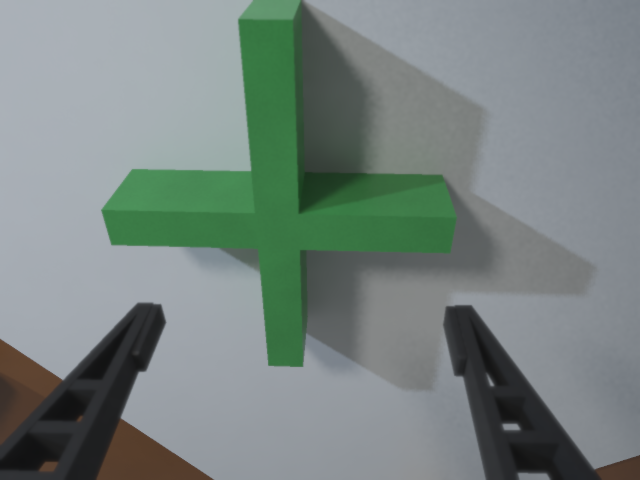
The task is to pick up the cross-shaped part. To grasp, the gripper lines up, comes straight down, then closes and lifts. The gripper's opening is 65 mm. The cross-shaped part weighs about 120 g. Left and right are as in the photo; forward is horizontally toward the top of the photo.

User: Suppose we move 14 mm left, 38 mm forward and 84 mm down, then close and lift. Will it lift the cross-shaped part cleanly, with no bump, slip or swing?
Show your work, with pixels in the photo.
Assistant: Open fingertips: [176, 51] and [374, 47]
Their height above the table: 16 mm
Way in: clear.
The fingers overlap it by 17 mm from their tips.
Width at the pads: 15 mm
Once gripped, the pads press on it head-on.
Weight: about 120 g
Center of mass: [282, 208], 60 mm horizontally from the middle of where it's gripped
The pads can hold that.
Answer: Yes.

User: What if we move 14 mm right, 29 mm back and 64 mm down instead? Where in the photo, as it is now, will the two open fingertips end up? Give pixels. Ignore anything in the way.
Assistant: [265, 254] and [442, 254]

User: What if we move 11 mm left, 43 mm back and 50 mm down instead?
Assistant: [196, 305] and [374, 306]
